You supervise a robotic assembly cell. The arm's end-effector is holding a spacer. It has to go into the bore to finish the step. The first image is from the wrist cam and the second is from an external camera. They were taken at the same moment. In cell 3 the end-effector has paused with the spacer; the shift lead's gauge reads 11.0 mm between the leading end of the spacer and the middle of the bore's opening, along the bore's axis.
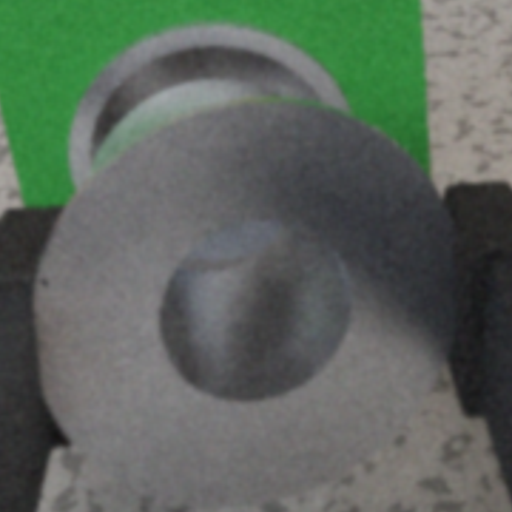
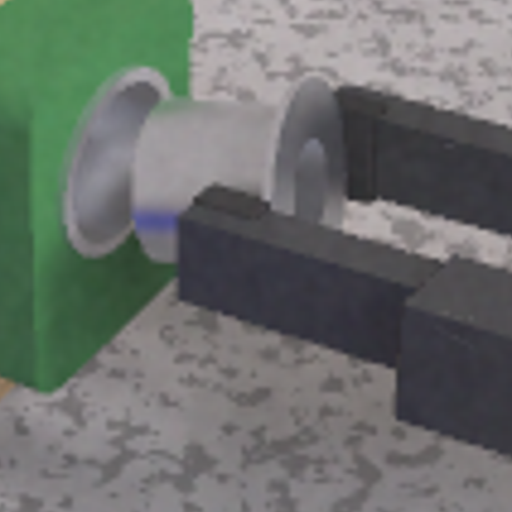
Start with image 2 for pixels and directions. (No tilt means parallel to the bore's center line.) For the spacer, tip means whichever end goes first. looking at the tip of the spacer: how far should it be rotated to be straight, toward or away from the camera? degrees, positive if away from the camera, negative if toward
+2°
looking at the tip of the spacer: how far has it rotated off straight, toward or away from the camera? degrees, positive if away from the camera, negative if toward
-2°
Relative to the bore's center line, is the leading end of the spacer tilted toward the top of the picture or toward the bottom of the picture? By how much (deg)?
Down, 14°
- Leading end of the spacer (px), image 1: (213, 201)
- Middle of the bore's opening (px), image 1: (215, 157)
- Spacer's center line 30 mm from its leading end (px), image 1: (253, 301)
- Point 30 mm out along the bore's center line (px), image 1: (211, 284)
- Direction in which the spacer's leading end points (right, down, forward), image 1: [-0.25, -0.20, 0.95]
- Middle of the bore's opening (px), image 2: (120, 162)
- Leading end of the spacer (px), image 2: (164, 179)
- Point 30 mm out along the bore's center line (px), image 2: (242, 205)
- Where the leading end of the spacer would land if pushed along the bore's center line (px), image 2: (120, 164)
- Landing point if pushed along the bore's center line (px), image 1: (215, 160)
